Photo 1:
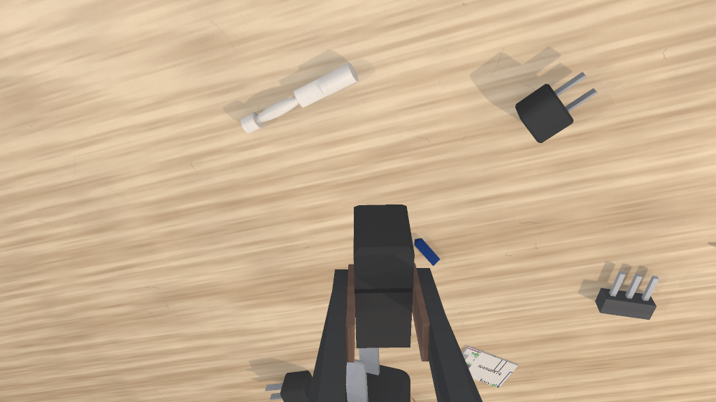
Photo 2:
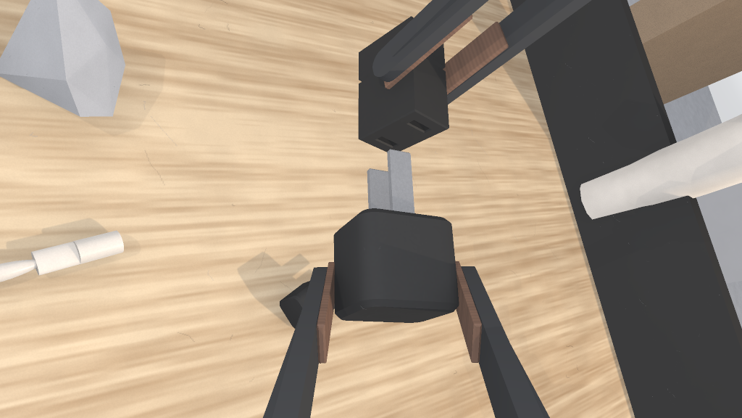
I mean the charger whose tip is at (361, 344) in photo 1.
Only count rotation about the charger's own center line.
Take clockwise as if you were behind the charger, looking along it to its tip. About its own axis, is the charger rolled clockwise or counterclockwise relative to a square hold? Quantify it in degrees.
26 deg clockwise
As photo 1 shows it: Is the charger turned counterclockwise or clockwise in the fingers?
counterclockwise
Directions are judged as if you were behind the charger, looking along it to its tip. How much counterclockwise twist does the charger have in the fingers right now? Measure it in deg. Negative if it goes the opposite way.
-26
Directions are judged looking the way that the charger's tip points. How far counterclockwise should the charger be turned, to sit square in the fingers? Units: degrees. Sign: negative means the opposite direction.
26
